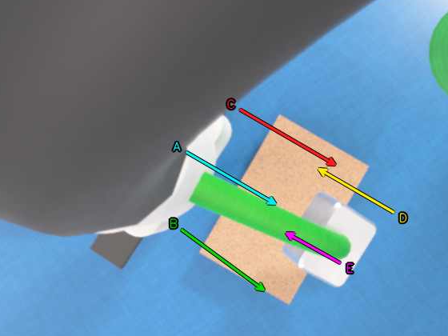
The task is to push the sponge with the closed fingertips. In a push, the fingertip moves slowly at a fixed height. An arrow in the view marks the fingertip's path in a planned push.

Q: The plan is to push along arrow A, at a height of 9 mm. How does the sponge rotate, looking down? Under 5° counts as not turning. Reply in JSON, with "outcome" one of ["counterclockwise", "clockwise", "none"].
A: {"outcome": "none"}
